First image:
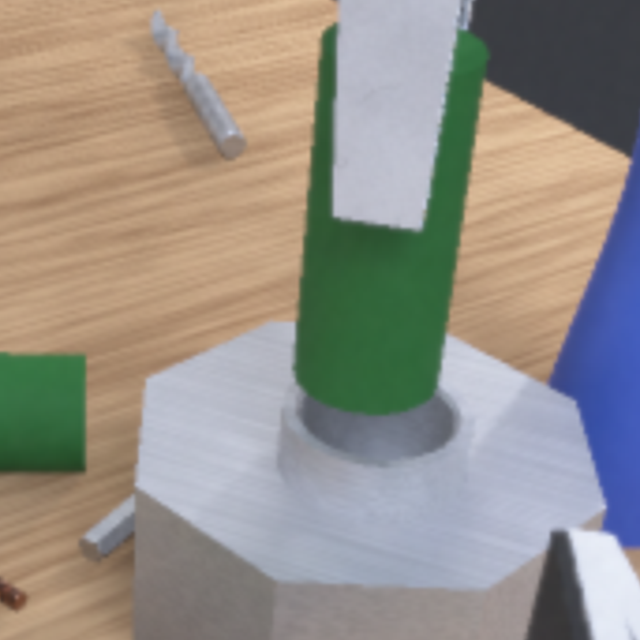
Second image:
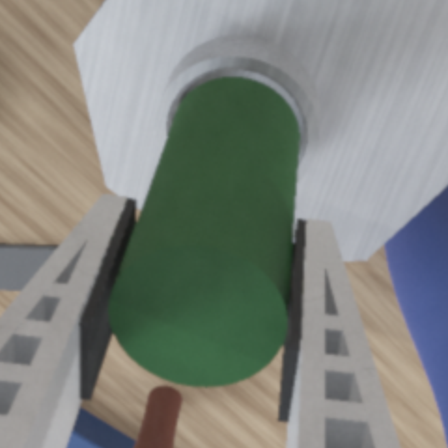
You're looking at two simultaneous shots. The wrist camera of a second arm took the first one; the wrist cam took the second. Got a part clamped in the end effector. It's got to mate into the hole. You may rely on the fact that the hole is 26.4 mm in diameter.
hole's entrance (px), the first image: [378, 411]
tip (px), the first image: [365, 374]
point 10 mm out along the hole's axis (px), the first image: [384, 360]
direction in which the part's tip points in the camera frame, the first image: [-0.07, 0.80, 0.60]
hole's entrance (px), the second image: [237, 134]
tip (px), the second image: [236, 136]
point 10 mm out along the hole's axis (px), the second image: [232, 157]
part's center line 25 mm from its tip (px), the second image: [222, 203]
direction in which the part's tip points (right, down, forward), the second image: [0.03, -0.53, 0.85]
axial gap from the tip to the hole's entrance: 7 mm
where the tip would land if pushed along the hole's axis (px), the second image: [239, 121]
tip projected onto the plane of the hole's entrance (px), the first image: [361, 407]

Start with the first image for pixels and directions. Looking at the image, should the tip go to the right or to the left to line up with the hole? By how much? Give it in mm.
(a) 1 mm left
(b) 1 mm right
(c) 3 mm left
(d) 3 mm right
d

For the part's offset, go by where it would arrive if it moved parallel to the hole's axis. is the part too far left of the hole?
yes
